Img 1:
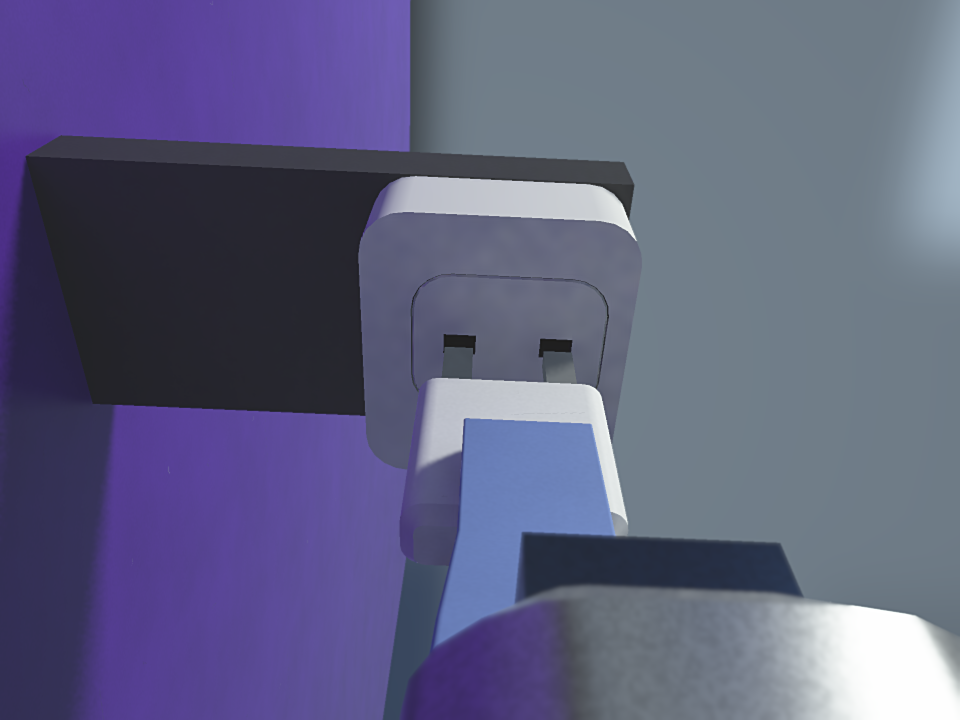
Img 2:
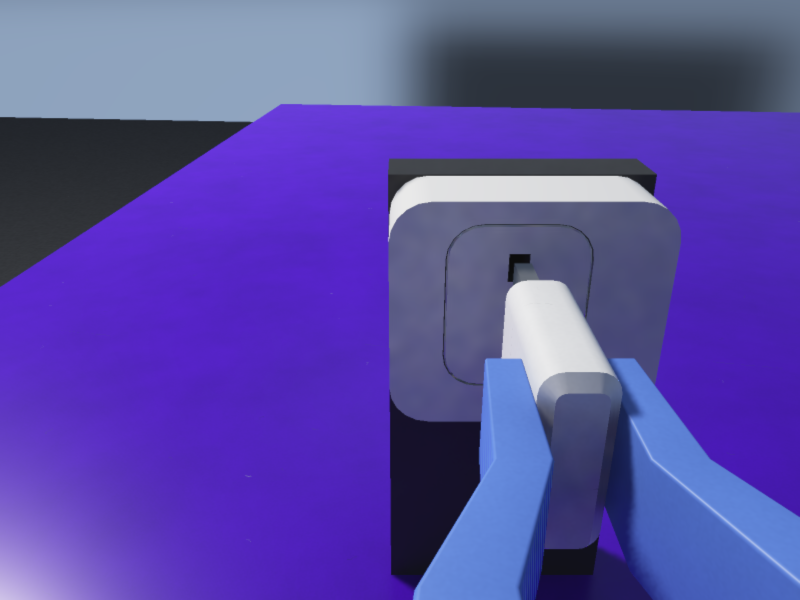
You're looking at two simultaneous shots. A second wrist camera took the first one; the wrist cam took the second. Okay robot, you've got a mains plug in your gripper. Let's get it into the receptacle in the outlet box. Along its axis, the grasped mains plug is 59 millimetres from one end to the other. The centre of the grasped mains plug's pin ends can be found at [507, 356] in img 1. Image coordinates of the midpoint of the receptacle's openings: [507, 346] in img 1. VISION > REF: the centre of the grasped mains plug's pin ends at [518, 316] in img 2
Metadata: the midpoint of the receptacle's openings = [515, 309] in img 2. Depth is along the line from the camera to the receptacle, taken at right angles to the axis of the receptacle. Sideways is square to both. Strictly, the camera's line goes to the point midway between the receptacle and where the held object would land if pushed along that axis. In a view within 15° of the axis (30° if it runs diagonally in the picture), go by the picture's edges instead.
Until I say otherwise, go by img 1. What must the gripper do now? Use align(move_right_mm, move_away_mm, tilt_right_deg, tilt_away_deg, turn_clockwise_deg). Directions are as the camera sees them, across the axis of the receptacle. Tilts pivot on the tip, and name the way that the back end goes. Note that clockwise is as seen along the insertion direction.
align(0.0, 0.0, 0, 0, 0)
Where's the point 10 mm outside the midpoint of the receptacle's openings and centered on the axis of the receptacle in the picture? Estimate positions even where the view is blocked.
[508, 370]
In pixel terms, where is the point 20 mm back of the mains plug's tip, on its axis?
[509, 407]
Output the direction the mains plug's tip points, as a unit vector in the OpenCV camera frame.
[0.02, -0.53, 0.85]
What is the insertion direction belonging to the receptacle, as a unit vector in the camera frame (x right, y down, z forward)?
[0.02, -0.53, 0.85]
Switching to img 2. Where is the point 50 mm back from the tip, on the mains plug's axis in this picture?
[562, 443]
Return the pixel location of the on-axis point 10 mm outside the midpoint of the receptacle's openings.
[522, 327]
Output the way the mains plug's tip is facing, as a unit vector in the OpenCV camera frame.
[0.00, -0.42, 0.91]
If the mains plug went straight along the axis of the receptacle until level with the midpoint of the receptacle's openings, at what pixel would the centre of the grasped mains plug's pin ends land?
[515, 309]
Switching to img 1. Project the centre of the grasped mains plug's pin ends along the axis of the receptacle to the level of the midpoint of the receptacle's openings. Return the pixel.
[507, 346]
